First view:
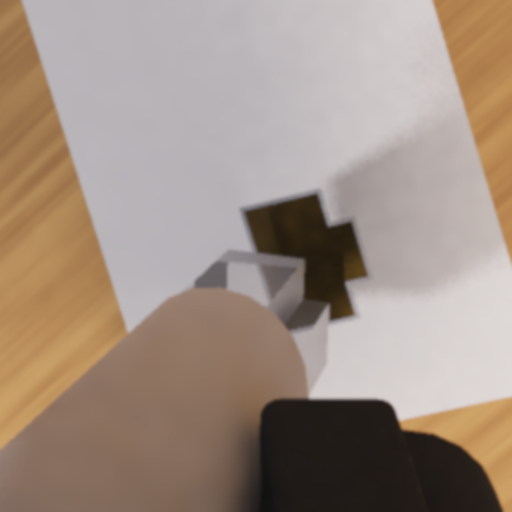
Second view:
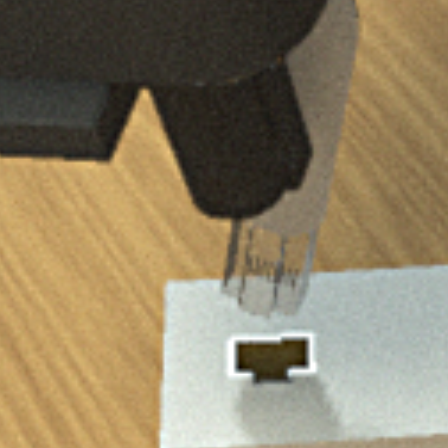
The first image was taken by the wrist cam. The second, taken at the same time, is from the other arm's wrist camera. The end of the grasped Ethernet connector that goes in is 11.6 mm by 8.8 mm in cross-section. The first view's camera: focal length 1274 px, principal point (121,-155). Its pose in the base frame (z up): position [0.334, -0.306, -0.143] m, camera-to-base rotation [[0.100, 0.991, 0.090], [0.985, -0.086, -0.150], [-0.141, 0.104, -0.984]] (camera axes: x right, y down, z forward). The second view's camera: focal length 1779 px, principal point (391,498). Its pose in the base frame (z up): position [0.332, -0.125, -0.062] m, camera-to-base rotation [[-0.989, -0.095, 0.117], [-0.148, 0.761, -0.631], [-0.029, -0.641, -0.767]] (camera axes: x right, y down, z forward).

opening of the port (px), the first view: (299,263)
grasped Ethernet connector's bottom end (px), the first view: (264,322)
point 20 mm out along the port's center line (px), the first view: (298,374)
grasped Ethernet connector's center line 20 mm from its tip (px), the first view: (201,403)
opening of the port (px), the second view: (271,354)
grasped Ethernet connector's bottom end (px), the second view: (264,295)
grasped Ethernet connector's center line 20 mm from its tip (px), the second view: (283,181)
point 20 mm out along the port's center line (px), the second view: (260,256)
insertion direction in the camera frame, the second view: [0.03, 0.64, 0.77]
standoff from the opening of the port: 9 mm
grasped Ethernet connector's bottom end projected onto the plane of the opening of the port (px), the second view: (269,340)
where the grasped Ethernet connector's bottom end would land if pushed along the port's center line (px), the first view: (267,274)

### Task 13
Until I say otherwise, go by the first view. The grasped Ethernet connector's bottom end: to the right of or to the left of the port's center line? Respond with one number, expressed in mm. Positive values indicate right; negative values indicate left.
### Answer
-3

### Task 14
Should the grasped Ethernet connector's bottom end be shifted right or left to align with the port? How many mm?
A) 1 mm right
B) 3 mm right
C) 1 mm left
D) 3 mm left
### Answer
B

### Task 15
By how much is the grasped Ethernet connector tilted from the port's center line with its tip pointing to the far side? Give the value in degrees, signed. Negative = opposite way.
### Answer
10

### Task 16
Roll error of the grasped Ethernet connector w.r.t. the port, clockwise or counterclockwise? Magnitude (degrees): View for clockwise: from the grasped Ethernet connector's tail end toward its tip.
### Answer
18° clockwise

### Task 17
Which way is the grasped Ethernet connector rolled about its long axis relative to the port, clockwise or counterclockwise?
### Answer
clockwise

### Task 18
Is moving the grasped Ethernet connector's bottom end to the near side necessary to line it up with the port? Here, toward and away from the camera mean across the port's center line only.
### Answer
yes

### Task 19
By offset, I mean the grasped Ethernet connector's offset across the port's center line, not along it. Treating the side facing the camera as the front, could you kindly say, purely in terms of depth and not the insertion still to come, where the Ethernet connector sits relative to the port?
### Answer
Behind it

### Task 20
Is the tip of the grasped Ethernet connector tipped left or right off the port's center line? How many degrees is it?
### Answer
11° right

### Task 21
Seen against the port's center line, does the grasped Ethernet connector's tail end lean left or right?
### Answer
left

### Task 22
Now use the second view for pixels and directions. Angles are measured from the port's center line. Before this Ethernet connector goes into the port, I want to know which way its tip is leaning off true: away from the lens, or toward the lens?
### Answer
Toward the lens

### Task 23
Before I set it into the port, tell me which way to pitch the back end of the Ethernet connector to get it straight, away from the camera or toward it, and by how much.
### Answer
Toward the camera by 7°

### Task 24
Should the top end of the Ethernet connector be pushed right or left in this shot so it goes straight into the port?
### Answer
Left.

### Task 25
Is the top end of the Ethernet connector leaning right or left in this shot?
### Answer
Right.
